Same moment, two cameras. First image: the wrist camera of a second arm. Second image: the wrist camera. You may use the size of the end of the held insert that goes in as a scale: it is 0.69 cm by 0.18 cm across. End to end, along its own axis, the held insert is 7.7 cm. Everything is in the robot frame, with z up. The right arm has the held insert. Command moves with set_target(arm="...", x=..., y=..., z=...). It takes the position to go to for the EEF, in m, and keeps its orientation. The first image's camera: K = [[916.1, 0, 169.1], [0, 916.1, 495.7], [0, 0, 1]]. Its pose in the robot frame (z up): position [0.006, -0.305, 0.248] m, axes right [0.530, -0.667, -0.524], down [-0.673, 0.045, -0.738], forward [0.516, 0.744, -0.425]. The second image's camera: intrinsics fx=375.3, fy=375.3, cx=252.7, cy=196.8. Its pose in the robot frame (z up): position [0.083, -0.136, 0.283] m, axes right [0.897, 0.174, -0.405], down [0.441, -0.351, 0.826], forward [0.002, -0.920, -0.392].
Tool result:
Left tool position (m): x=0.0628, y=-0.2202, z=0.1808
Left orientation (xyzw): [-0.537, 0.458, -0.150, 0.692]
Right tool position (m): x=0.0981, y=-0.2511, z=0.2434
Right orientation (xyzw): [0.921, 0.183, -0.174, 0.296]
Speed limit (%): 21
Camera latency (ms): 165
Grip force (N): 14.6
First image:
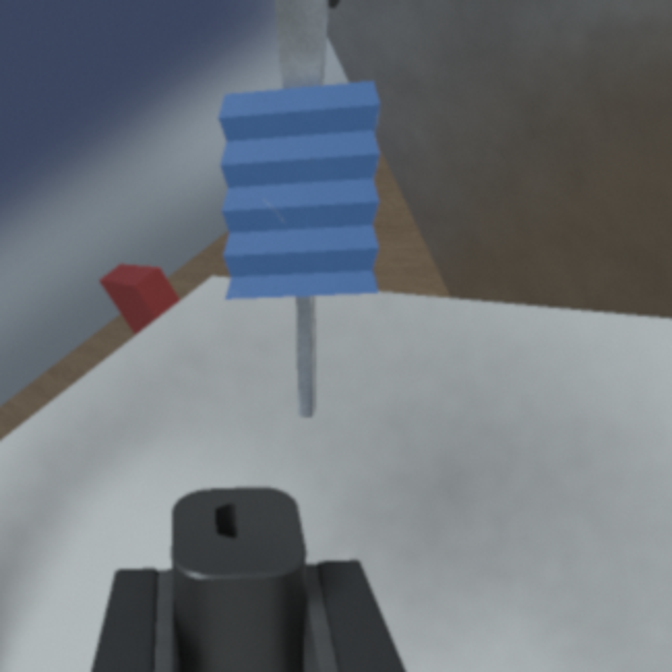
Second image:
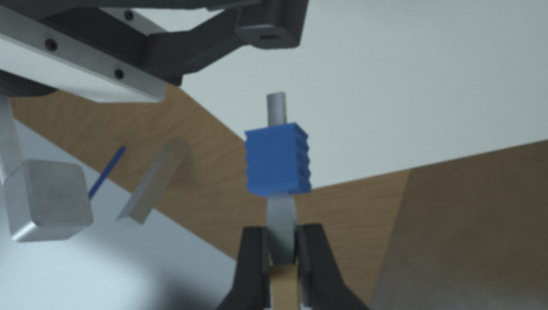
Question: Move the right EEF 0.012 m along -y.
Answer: set_target(arm="right", x=0.0981, y=-0.2631, z=0.2434)
